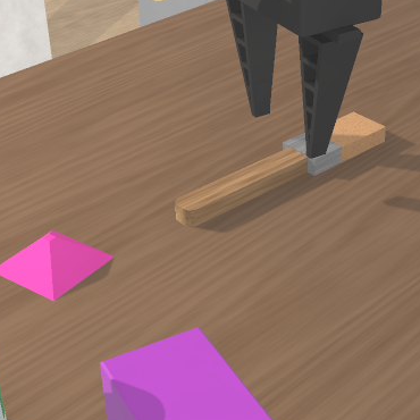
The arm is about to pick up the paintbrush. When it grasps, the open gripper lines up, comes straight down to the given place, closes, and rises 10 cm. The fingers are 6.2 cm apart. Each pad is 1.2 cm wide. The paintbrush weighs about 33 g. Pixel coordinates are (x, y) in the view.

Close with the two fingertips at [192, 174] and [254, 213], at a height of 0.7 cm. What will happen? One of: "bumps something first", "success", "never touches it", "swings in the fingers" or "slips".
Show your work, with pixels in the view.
Way in: clear.
The fingers overlap it by 0.5 cm from their tips.
Width at the pads: 1.7 cm
Once gripped, the pads press on it head-on.
Weight: about 33 g
Center of mass: [293, 161], 6.2 cm horizontally from the middle of where it's gripped
The pads can hold that.
Answer: success
